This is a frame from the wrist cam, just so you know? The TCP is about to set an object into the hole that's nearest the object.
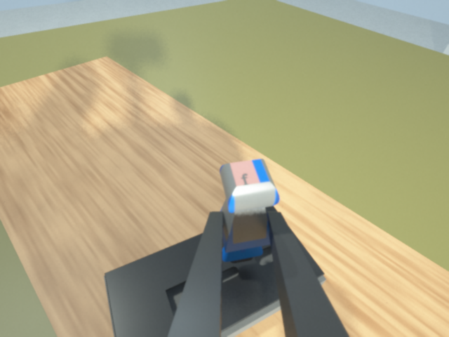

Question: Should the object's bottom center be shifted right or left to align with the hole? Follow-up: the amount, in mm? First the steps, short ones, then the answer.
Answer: Bottom at (241, 257), hole at (227, 274)
Gap along the axis ≈ 11.1 mm
Pushed straight in, it lands at (239, 265)
Its miss has a component of 11.5 px right
Scale that way ≈ 1.67 px/mm
Offset = 11.5 / 1.67 = 6.9 mm
Answer: left, 6.9 mm
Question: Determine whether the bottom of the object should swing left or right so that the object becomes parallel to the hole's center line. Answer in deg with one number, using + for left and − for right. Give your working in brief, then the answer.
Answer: Bottom at (241, 257)
50 mm back along its center line: (245, 207)
If it were straight, that would be at (249, 206)
The difference has a component of 3.8 px left
At about 2.28 px/mm, that's 3.8 / 2.28 = 1.7 mm
Its top leans asin(1.7 / 50) = 2° that way, so its bottom points right
Answer: 2
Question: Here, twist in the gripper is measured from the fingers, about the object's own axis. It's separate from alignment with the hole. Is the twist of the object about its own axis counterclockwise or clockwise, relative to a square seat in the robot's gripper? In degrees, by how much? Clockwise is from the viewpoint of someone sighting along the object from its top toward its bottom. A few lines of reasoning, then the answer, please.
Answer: Across its bottom, its midline runs from (229, 259) to (252, 255)
Square in the fingers, that would run from (229, 257) to (253, 257)
So it's rolled about 11° counterclockwise
Answer: counterclockwise, 11°
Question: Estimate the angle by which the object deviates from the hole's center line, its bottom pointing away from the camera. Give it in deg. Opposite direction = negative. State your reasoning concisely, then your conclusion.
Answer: If it were straight, the object would be seen about 26° from end-on
It's seen about 25° from end-on
Its top leans 26 - 25 = 1° toward the camera, so its bottom points away from the camera
Answer: 1
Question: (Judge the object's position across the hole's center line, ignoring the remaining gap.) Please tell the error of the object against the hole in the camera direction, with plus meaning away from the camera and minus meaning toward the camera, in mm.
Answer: +6.7 mm
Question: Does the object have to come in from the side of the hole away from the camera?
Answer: Yes
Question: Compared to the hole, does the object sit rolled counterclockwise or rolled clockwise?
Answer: clockwise
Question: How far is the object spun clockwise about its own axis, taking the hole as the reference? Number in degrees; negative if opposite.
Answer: 15
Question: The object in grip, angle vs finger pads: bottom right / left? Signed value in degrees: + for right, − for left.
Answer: 0
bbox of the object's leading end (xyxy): [229, 251, 253, 263]
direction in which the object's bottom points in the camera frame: [0.01, 0.69, 0.73]
